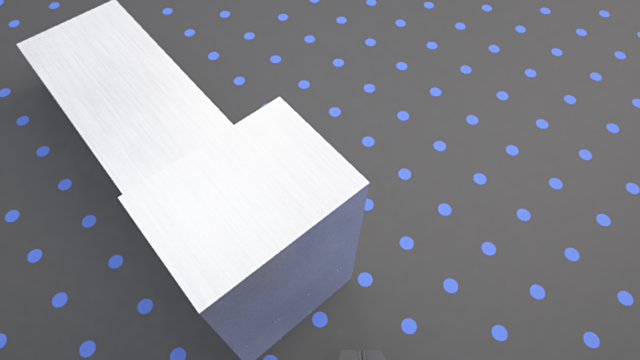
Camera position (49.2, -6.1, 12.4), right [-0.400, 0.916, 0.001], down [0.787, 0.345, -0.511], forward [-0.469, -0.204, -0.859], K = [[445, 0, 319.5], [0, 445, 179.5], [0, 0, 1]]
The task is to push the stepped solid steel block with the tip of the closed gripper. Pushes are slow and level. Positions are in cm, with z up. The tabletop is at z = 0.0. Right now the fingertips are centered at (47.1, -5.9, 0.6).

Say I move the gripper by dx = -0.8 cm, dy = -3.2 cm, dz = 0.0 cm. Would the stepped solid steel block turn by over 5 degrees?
No.
